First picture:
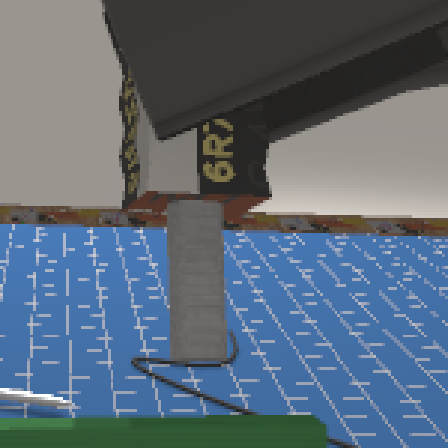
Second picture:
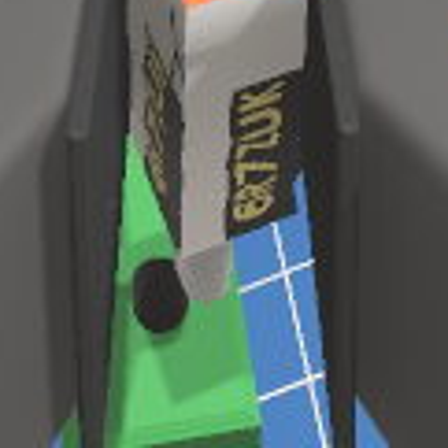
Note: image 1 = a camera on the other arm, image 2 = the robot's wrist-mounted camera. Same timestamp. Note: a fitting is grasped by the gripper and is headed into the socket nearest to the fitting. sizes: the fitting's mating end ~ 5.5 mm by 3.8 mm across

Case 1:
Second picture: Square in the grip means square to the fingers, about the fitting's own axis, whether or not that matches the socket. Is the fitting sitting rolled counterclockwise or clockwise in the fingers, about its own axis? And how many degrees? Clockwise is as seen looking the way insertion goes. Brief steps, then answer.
Across its tip, its midline runs from x=179, y=279 to x=223, y=262
Square in the fingers, that would run from x=178, y=270 to x=225, y=270
So it's rolled about 21° counterclockwise
Answer: Counterclockwise, 21 degrees
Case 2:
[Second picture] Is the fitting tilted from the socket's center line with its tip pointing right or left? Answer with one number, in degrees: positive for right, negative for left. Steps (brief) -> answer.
Tip at x=202, y=270
30 mm back along its center line: x=211, y=29
If it were straight, that would be at x=196, y=31
The difference has a component of 15.5 px right
At about 14.97 px/mm, that's 15.5 / 14.97 = 1.0 mm
Its tail end leans asin(1.0 / 30) = 2° that way, so its tip points left
Answer: -2
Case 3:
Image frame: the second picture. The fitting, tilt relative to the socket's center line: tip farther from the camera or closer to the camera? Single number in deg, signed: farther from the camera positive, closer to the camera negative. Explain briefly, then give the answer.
If it were straight, the fitting would be seen about 28° from end-on
It's seen about 28° from end-on
Its tail end leans 28 - 28 = 0°
Answer: 0
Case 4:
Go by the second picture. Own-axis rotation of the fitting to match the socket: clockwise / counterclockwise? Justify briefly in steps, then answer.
Across its tip, its midline runs from x=179, y=279 to x=223, y=262
Matched to the socket, that would run from x=178, y=274 to x=225, y=267
So it's rolled about 14° counterclockwise
Answer: Clockwise
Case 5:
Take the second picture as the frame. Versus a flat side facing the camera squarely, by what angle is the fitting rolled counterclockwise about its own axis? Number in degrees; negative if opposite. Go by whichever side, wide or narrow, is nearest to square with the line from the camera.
24
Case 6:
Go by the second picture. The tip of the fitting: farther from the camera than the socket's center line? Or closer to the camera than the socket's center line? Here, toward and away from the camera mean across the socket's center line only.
Closer
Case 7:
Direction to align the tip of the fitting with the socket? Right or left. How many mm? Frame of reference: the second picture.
Left, 3.5 mm
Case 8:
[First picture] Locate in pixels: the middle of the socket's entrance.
x=188, y=416
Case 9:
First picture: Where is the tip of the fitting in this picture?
x=199, y=360
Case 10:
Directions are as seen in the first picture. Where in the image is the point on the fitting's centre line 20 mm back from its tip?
x=192, y=158
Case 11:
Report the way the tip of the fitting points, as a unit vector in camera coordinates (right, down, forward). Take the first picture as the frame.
[0.01, 0.99, -0.17]
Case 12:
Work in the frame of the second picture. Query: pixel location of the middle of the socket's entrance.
x=159, y=293
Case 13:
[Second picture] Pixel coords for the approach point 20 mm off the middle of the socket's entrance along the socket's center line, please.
x=151, y=151
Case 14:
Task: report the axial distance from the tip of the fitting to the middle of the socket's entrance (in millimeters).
5.3 mm
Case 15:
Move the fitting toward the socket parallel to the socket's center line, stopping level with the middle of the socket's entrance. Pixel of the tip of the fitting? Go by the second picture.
x=202, y=305
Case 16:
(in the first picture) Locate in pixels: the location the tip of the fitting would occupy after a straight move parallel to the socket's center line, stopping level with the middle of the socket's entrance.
x=200, y=416
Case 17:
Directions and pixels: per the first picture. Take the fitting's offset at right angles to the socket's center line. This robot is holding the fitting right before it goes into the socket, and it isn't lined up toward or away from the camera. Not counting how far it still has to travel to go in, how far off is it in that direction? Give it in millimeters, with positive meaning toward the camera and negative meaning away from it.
-3.5 mm
